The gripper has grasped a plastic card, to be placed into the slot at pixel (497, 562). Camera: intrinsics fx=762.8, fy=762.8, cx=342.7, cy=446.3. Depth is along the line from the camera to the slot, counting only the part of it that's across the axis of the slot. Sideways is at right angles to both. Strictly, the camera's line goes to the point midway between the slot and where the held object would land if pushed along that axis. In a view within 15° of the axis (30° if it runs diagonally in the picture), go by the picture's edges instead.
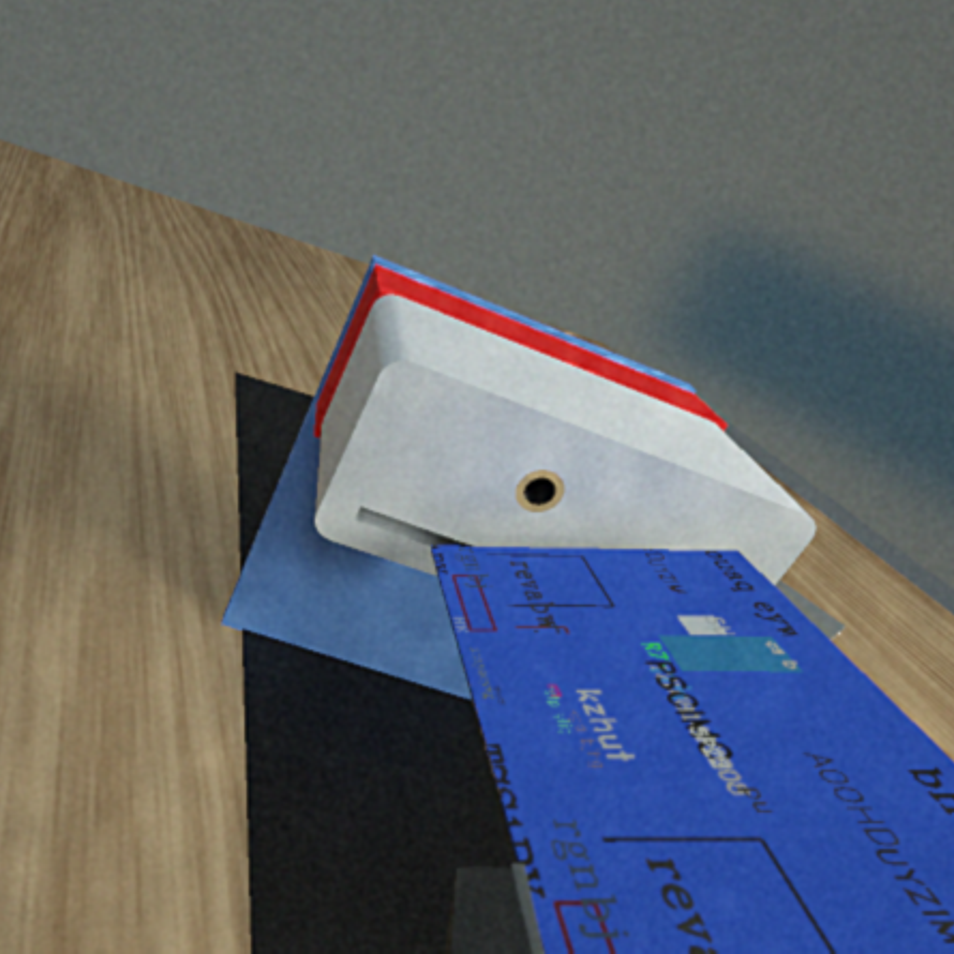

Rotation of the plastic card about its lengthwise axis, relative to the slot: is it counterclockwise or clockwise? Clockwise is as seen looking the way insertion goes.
Counterclockwise
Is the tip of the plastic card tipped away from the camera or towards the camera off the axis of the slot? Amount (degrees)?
Away, 3.1 degrees
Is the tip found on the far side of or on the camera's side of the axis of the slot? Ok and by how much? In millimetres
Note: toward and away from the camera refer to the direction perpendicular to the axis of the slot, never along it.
Camera's side, 0.9 mm
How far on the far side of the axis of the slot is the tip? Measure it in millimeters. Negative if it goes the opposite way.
-0.9
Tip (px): (585, 549)
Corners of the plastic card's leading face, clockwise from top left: (438, 545), (730, 549), (729, 554), (438, 549)
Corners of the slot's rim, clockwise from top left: (360, 506), (634, 601), (625, 614), (353, 520)
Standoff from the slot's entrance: 6.2 mm
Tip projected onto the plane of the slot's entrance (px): (575, 530)
